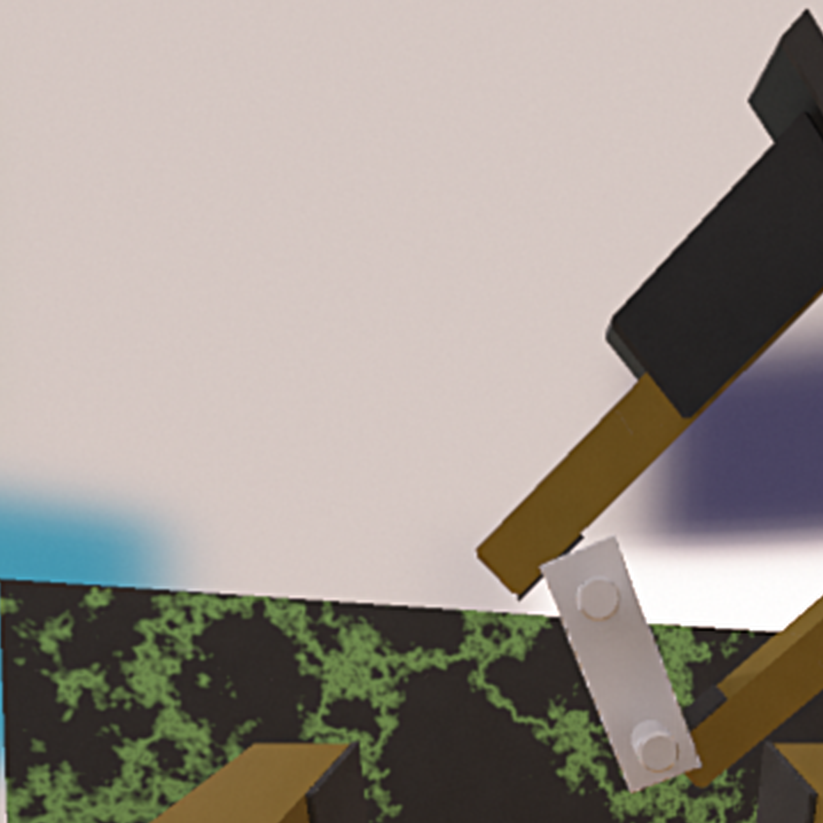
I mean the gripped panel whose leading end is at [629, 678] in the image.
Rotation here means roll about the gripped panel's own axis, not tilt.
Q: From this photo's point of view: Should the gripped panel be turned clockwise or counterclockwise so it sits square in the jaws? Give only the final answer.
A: Counterclockwise
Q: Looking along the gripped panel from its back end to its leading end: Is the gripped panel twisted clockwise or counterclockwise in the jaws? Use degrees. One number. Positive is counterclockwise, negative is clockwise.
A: 21
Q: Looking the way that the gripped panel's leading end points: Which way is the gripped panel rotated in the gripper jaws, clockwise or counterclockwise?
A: Counterclockwise
